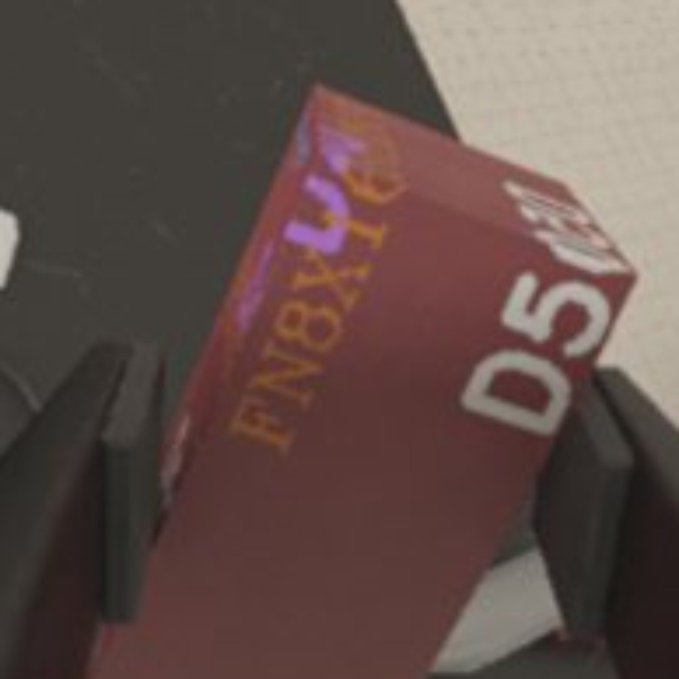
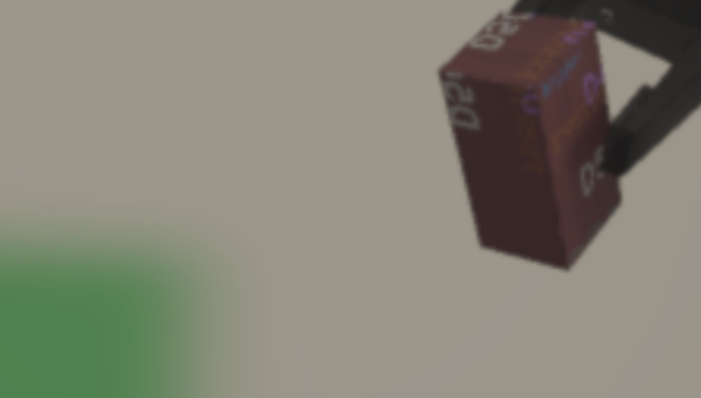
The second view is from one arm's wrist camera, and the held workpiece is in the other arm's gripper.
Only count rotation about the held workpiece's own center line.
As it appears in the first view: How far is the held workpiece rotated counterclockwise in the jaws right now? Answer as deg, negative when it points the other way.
-19
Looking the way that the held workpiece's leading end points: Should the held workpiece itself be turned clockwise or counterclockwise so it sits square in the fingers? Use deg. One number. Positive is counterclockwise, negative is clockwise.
+19
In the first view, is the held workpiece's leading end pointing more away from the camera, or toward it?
Away
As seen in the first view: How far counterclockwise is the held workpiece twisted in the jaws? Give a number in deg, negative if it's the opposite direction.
-19
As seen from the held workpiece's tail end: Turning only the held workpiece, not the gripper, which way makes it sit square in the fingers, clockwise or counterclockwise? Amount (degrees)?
19 deg counterclockwise
